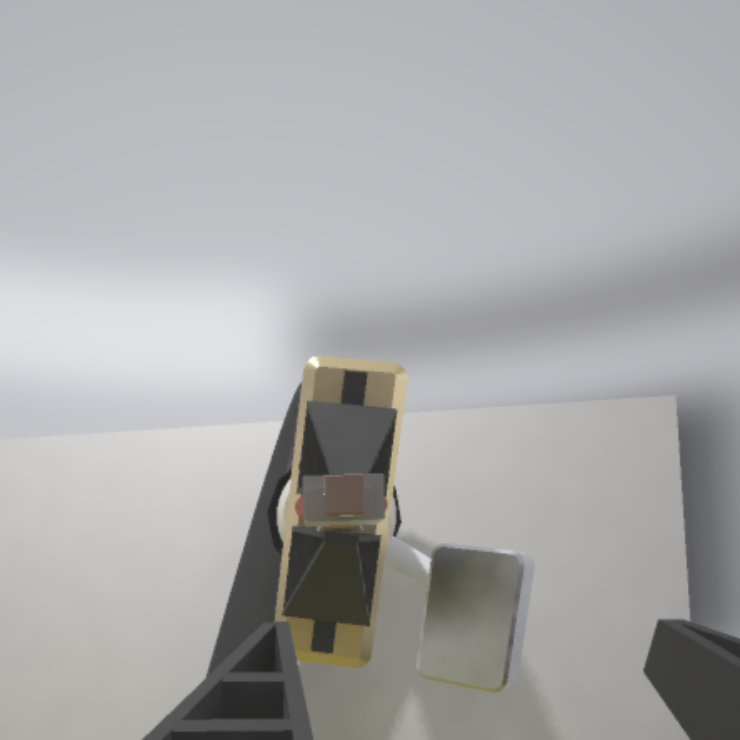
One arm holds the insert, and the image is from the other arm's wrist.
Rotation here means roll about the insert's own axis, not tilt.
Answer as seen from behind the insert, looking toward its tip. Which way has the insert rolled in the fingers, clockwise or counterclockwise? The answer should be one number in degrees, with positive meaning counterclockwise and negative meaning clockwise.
-8

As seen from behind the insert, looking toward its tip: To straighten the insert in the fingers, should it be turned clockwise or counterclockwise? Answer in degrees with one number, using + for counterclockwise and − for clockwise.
8

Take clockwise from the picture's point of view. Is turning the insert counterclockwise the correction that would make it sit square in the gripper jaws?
No
